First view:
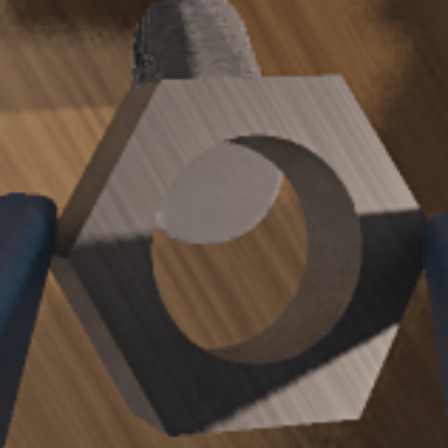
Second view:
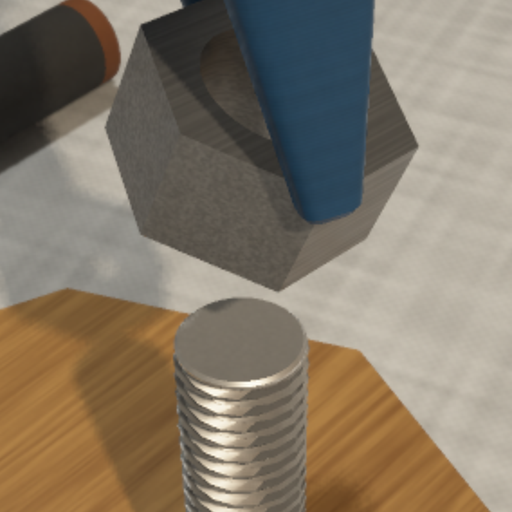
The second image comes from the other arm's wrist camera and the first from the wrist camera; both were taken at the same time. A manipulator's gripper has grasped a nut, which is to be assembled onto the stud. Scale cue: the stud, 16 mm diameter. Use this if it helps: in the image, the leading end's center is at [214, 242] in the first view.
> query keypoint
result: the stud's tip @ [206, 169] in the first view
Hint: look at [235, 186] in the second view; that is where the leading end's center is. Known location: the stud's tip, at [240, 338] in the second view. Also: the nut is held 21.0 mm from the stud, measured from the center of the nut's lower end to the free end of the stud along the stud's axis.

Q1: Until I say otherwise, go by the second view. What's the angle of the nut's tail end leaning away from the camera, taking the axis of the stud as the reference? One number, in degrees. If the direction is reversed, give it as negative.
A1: -7

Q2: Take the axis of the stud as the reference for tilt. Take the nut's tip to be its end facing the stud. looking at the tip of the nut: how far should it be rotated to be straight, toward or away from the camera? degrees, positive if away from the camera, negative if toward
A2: -7°

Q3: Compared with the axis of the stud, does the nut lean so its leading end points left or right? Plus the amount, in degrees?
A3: left, 20°

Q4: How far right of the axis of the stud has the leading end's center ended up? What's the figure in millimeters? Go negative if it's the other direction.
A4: 0.0
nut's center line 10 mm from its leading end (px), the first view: [246, 246]
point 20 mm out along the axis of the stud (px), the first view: [215, 239]
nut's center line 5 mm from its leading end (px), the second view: [252, 150]
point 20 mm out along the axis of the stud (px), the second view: [236, 194]
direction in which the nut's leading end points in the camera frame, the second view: [-0.33, 0.56, 0.76]
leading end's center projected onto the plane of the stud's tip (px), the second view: [240, 337]
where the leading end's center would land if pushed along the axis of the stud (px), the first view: [204, 169]

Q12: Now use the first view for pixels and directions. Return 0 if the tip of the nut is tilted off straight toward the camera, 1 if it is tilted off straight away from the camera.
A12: 1

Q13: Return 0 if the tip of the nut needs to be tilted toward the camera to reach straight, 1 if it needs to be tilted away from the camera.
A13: 0
